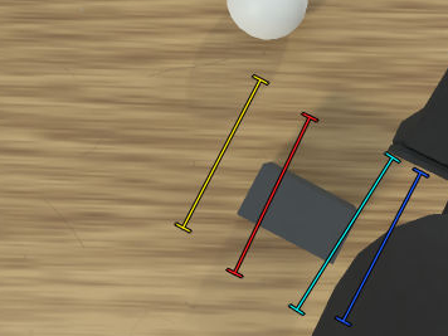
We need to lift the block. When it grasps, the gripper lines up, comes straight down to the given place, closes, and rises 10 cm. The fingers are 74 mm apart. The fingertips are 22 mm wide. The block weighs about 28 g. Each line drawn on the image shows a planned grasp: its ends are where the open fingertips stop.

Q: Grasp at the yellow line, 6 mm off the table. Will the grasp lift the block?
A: No
